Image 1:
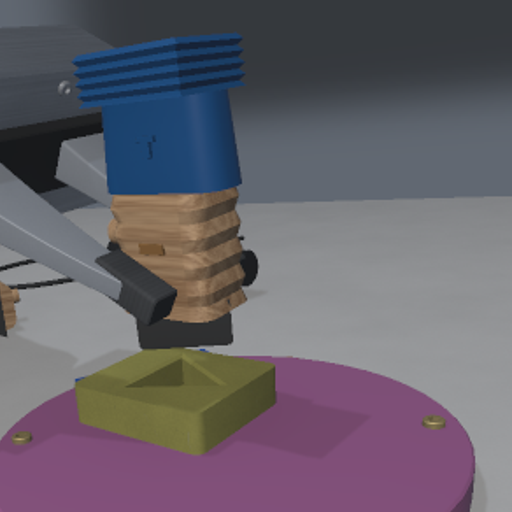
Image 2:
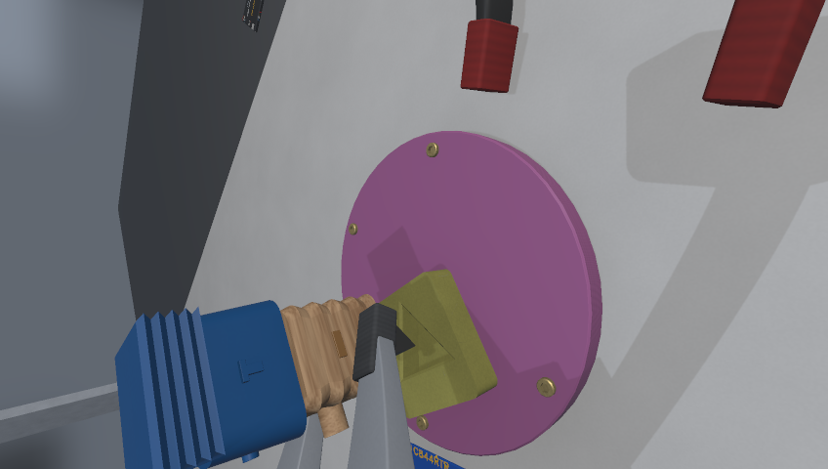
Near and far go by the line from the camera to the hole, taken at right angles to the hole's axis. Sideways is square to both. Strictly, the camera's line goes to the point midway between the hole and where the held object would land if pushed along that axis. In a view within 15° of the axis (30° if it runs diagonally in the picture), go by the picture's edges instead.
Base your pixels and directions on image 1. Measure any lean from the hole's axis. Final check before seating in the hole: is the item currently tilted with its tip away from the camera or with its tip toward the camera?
It is tilted with its tip 3° away from the camera.
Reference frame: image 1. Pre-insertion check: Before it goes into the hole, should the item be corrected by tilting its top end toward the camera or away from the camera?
Its top end should be tilted 3° away from the camera.
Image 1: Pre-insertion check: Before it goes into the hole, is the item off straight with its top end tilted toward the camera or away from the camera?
Its top end is tilted 3° toward the camera.
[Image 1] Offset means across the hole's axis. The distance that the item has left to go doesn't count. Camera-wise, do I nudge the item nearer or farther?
farther
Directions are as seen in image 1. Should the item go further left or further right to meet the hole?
left
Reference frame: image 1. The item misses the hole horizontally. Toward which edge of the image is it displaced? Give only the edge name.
right
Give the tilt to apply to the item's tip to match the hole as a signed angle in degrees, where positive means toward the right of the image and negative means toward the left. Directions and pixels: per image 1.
-2°
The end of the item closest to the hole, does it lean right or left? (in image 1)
It leans right.
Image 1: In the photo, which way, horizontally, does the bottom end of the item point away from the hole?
Right
